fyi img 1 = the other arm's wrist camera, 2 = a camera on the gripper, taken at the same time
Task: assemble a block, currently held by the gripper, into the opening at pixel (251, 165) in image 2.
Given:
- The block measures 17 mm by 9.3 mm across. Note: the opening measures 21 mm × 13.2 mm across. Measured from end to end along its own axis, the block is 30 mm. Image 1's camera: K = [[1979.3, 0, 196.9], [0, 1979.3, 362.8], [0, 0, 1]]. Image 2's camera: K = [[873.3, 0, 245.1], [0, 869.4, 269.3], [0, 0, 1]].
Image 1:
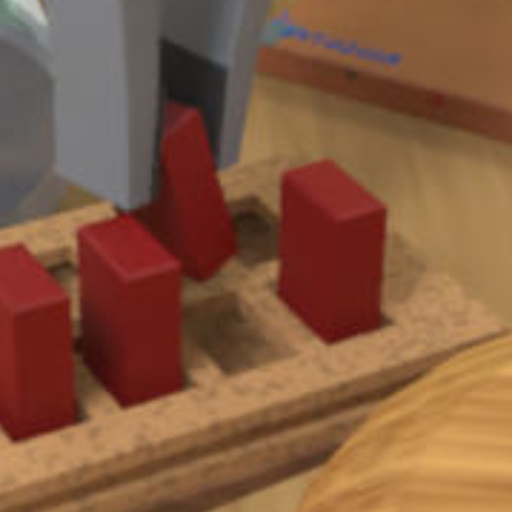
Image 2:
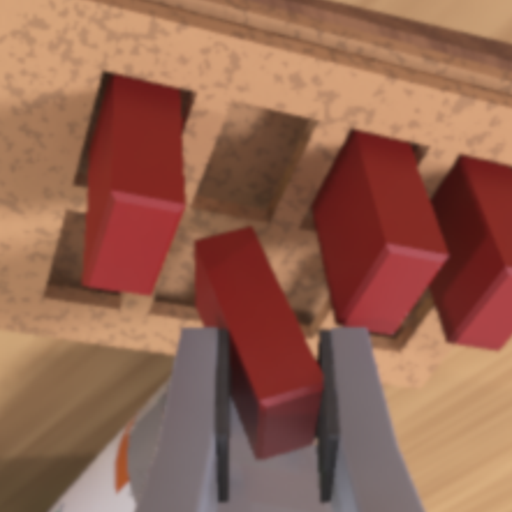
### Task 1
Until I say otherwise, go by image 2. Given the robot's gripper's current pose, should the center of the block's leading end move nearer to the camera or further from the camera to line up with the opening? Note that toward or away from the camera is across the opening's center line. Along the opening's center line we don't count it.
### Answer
nearer
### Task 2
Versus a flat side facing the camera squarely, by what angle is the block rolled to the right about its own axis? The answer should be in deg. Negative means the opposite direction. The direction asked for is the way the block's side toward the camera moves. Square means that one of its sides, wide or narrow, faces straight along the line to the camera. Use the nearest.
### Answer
14
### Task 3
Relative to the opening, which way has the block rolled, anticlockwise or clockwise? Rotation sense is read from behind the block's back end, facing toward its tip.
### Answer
anticlockwise
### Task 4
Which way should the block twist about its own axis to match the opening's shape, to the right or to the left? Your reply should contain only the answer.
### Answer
right
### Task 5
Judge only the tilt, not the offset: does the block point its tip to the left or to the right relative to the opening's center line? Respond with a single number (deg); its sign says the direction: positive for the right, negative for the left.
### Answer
-14
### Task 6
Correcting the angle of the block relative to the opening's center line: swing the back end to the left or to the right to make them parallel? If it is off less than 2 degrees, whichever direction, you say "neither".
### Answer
left
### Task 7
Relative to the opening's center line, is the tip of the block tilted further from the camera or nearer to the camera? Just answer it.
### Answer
nearer
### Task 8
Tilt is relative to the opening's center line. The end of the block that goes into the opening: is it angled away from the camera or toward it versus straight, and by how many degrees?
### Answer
Toward the camera, 7°
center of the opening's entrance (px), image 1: (231, 332)
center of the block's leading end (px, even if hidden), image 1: (185, 256)
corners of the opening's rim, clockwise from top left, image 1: (164, 311), (235, 290), (300, 354), (227, 377)
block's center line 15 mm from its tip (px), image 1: (162, 185)
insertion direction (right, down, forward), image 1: [0.00, 0.82, 0.58]
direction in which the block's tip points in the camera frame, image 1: [0.23, 0.72, 0.66]
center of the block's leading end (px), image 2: (221, 265)
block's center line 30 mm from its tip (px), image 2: (290, 426)
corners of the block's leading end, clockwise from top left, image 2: (196, 239), (245, 226), (243, 288), (198, 300)
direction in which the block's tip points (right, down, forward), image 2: [-0.33, -0.74, 0.58]
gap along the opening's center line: 5.6 mm
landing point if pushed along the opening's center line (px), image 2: (219, 239)
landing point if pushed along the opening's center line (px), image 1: (185, 284)
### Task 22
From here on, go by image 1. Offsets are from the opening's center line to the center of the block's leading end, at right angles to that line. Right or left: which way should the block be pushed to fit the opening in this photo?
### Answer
It should be pushed to the right.
